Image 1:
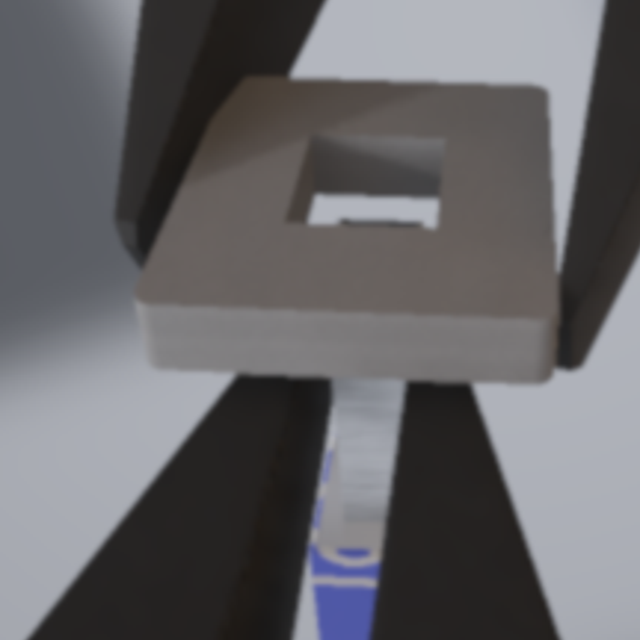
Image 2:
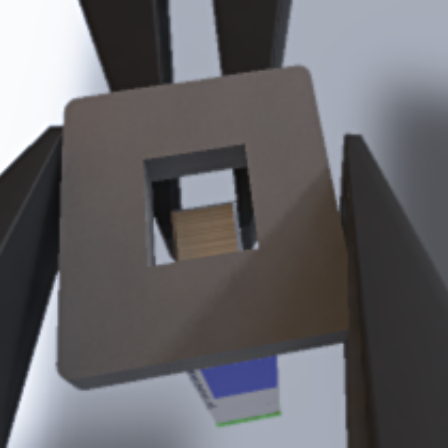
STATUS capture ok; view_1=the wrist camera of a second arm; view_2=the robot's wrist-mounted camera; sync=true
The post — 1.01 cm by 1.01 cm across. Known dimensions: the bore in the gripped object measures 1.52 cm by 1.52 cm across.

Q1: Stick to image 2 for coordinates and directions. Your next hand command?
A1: It's lined up and straight, so slide it straight on.
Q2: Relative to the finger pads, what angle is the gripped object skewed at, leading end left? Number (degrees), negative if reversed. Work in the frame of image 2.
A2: 0
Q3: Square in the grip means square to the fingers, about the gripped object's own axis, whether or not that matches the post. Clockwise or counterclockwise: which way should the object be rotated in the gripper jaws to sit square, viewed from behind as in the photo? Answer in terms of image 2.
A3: Clockwise
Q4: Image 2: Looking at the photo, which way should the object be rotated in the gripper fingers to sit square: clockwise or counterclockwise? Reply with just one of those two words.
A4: clockwise
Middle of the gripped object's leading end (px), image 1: (372, 240)
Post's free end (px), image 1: (374, 245)
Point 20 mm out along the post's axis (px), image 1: (366, 96)
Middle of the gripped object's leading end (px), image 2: (204, 222)
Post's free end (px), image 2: (206, 237)
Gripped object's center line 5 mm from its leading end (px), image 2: (201, 211)
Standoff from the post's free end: 2.1 mm
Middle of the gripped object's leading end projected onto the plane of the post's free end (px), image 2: (205, 226)
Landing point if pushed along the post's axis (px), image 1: (373, 255)
